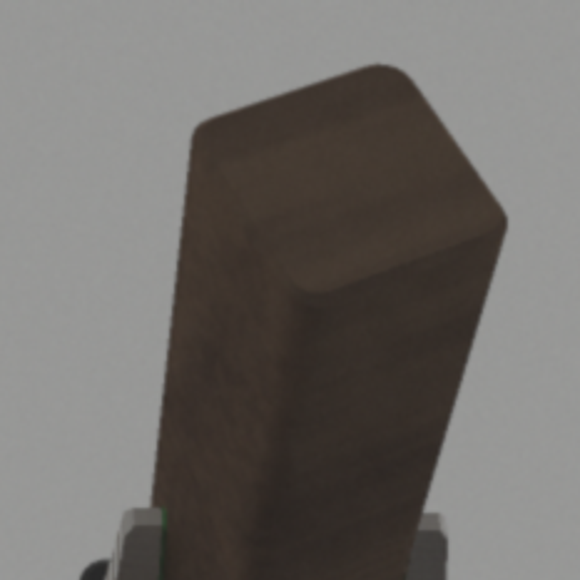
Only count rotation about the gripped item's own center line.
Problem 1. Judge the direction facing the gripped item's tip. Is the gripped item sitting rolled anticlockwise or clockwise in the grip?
Anticlockwise
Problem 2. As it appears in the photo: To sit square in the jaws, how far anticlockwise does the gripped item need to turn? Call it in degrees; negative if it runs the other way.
-26
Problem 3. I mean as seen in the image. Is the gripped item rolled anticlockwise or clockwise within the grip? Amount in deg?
26° anticlockwise
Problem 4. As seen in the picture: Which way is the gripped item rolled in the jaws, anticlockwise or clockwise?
Anticlockwise
